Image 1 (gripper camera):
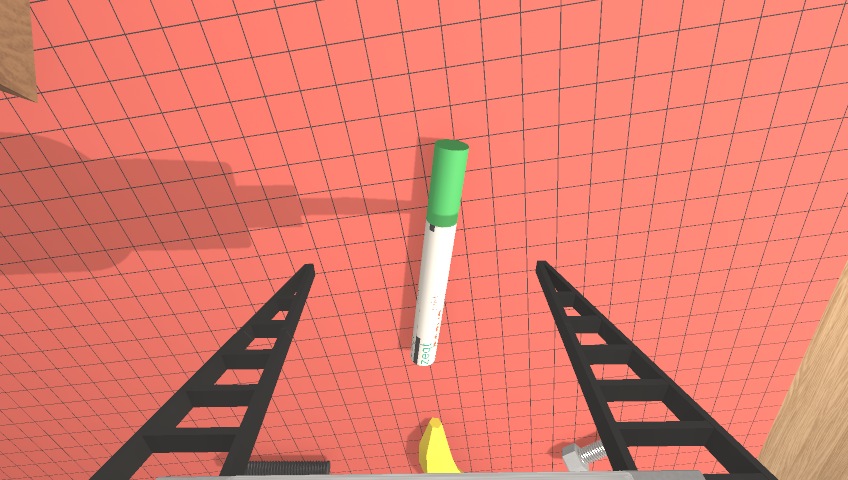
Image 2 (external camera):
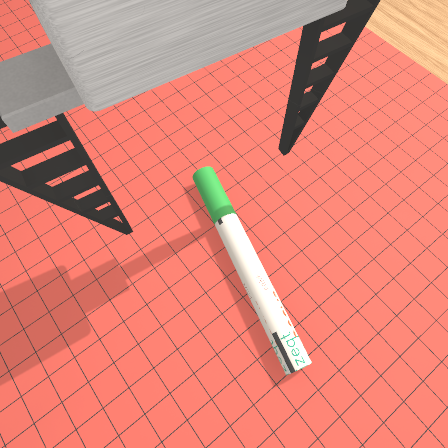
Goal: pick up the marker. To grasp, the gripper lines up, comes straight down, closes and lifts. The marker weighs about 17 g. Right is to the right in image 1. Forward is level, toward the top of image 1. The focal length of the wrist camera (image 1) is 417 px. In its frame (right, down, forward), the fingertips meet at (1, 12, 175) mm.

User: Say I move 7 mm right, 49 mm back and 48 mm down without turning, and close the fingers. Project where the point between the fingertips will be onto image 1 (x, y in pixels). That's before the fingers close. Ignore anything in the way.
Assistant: (436, 290)

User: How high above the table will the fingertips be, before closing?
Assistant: 7 mm

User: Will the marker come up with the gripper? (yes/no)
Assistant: yes
